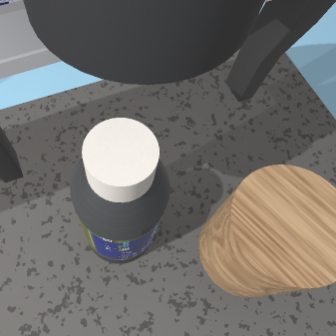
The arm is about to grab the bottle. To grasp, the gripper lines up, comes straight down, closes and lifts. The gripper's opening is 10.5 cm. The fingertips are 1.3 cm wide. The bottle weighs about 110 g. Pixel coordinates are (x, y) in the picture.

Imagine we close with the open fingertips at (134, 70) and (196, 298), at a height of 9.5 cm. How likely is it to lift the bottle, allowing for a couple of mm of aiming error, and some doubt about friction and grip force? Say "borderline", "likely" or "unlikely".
unlikely
